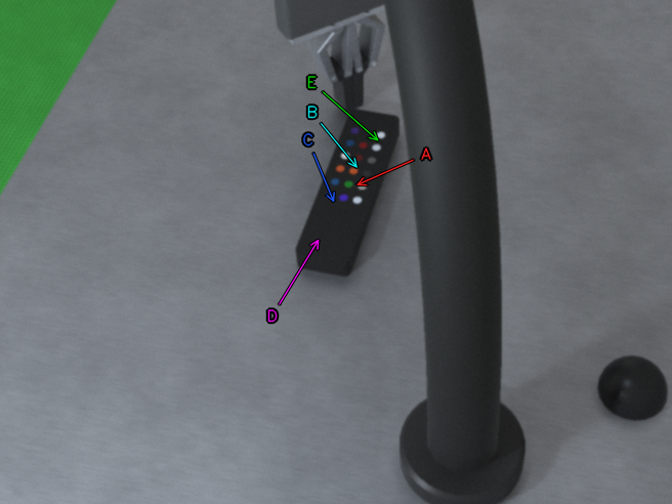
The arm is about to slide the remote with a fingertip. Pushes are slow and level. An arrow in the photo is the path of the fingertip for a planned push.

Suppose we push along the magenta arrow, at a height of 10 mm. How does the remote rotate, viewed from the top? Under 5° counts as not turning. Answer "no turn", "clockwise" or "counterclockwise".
no turn
